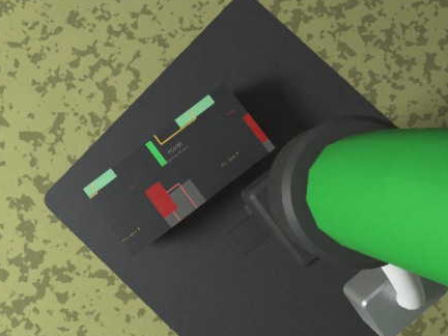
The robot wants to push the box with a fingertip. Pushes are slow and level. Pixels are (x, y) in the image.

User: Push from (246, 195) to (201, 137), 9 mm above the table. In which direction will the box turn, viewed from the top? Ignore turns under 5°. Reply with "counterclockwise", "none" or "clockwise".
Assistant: counterclockwise

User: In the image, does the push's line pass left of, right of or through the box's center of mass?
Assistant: Right of it

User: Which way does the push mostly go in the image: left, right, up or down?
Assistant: up
